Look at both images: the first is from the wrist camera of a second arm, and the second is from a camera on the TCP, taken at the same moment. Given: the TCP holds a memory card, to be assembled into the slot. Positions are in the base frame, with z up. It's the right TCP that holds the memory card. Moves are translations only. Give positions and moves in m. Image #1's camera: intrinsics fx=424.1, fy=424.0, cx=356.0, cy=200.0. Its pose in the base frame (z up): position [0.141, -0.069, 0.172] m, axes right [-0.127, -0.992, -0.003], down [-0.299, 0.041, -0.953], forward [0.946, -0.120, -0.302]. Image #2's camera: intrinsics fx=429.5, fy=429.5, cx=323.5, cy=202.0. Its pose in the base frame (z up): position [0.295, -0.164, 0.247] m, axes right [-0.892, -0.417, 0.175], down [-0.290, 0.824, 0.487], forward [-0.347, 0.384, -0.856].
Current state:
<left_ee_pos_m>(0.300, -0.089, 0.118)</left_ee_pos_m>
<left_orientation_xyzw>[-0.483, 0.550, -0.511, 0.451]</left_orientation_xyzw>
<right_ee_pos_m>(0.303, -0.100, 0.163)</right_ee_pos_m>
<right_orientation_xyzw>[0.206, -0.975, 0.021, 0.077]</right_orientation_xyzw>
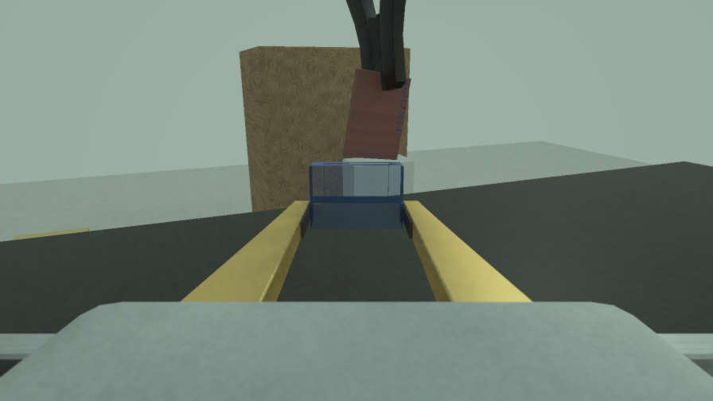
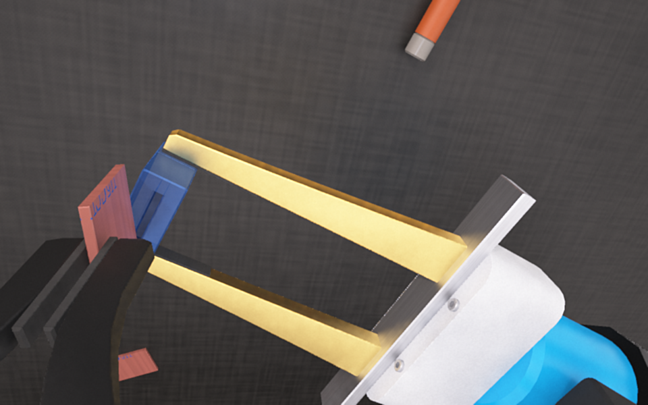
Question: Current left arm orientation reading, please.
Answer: [-0.483, 0.550, -0.511, 0.451]
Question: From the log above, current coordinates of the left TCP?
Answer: (0.300, -0.089, 0.118)
